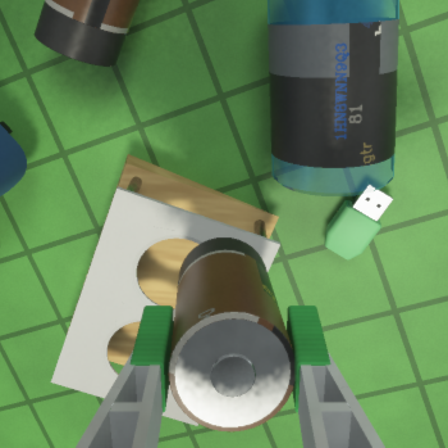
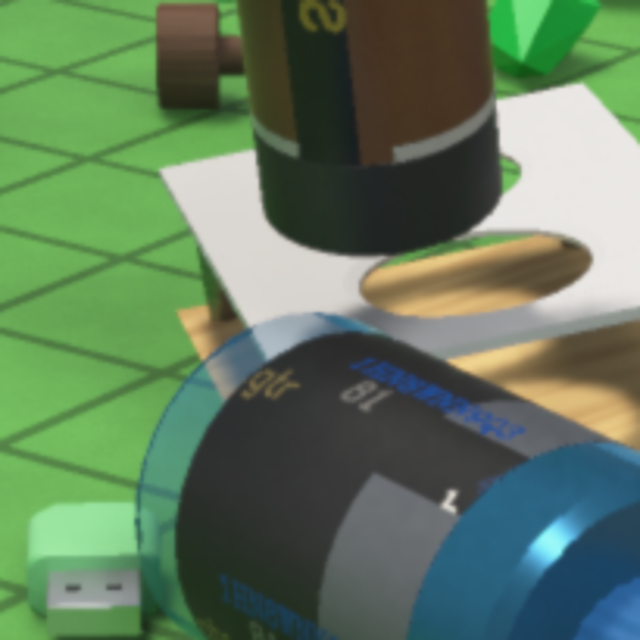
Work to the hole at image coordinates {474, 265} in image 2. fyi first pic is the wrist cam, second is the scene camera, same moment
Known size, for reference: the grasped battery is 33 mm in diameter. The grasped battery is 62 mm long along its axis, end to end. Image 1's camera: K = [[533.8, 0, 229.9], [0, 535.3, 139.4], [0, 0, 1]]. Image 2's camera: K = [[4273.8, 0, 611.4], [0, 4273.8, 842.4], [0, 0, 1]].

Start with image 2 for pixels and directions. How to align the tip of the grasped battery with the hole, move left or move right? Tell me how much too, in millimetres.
11.2 mm right
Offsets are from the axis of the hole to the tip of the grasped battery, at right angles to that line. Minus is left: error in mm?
-11.2 mm
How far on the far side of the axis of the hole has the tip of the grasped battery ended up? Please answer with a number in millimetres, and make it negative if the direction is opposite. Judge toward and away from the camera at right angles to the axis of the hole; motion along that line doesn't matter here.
-18.4
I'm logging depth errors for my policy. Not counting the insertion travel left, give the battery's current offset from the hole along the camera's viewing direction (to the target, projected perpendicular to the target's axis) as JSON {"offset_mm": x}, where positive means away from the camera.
{"offset_mm": -18.4}
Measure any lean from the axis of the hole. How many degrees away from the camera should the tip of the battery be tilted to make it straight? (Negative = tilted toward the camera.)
-10°
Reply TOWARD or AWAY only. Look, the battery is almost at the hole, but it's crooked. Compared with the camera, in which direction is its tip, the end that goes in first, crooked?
AWAY
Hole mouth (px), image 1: x=177, y=276
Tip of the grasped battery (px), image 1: x=223, y=280
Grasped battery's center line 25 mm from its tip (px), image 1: x=226, y=310
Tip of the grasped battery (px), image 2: x=383, y=197
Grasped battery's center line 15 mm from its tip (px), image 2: x=372, y=98
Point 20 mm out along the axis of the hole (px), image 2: x=455, y=131
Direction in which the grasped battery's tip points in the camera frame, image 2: [0.06, 0.78, 0.62]
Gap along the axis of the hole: 18.4 mm
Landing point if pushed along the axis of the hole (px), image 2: x=402, y=323
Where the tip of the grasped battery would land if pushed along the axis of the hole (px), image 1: x=223, y=254
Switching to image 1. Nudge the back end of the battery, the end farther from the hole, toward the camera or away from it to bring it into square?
Away from it
